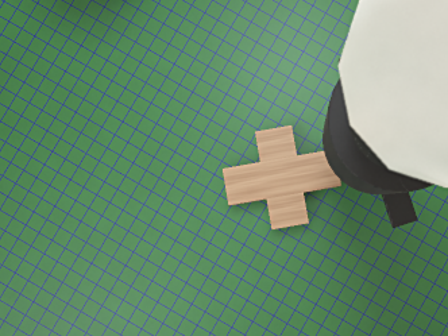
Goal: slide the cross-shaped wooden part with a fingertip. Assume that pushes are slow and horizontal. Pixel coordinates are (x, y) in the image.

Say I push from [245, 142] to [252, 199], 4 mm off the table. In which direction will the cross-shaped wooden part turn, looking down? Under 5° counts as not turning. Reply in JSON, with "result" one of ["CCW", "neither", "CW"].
{"result": "CCW"}
